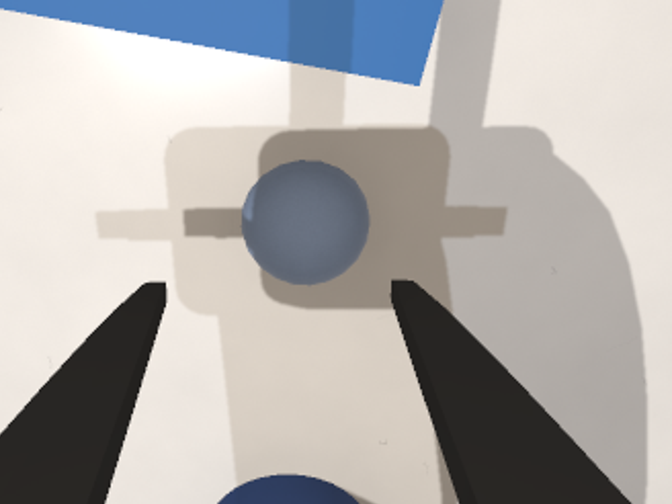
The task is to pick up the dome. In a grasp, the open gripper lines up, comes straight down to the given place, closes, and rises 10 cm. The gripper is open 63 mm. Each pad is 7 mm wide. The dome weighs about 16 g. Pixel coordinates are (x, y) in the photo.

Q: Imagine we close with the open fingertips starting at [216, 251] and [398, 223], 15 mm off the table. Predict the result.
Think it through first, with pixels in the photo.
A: Way in: clear.
The fingers overlap it by 9 mm from their tips.
They meet a corner or a slope.
That's too steep for friction to hold.
Answer: It slips out of the fingers as they lift.
